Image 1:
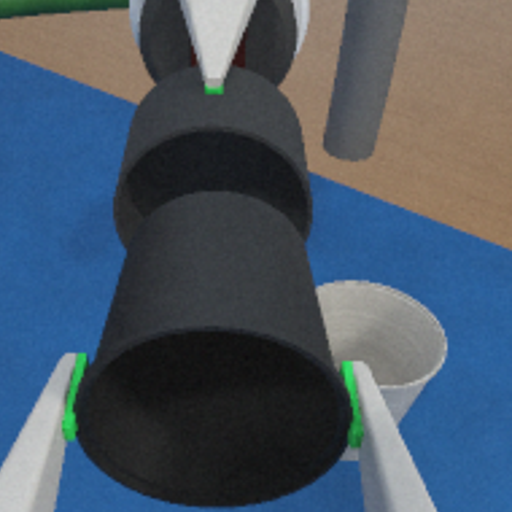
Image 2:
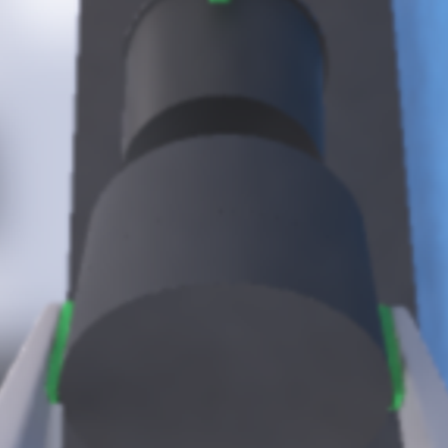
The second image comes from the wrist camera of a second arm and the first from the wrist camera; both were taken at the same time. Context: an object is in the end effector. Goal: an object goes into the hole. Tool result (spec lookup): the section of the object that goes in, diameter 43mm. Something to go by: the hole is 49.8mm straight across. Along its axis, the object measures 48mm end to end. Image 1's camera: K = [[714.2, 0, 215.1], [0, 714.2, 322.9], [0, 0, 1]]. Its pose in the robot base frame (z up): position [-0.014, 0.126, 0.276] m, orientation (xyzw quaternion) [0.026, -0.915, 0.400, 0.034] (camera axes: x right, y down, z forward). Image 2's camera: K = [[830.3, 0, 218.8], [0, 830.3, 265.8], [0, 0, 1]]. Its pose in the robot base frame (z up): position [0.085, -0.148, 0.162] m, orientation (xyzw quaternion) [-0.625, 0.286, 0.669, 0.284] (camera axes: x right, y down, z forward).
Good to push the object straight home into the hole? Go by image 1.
Yes. It's lined up and straight, so push it straight in.
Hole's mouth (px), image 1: [212, 217]
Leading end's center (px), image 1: [216, 269]
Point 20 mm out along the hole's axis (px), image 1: [211, 264]
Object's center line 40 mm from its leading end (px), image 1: [213, 395]
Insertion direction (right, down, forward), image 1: [0.02, -0.67, 0.74]
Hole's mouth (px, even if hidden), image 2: [226, 251]
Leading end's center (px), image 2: [222, 183]
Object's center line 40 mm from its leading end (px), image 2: [224, 86]
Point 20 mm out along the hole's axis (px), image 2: [227, 187]
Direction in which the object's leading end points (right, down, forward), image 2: [-0.02, 0.67, -0.74]
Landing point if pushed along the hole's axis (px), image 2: [221, 256]
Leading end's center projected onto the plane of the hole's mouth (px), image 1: [218, 214]
